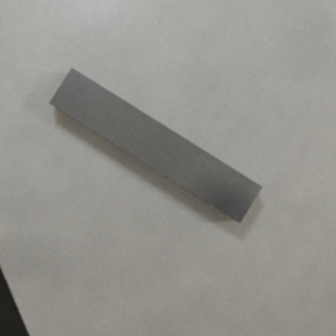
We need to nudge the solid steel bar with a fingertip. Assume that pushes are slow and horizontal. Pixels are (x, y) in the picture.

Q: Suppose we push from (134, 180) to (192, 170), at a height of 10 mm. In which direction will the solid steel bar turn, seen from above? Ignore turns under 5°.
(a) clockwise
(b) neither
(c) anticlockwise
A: c
